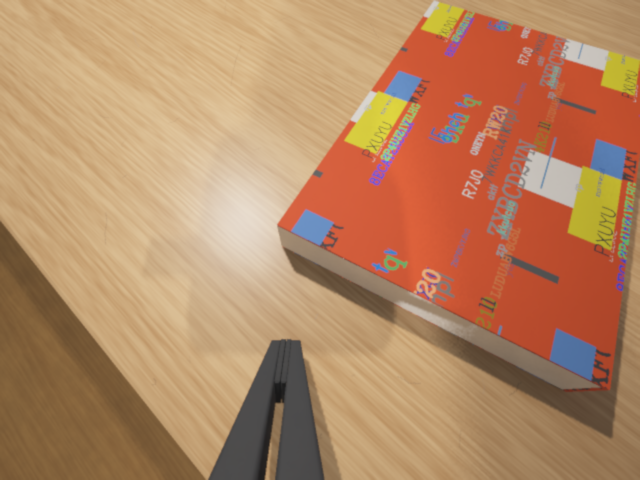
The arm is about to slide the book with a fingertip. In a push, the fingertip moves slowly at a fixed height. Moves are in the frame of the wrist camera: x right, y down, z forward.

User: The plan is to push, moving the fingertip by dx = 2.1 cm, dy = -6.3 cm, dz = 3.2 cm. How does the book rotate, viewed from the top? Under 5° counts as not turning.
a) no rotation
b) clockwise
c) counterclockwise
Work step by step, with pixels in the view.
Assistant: The push goes from [286, 348] to [335, 200].
In the view, it goes mostly up.
The center of mass is at [483, 146]. Projected to the push's height, it's at [478, 154].
The push's line passes left of the center of mass.
Pushing up, left of the center of mass, turns it clockwise.
Answer: b
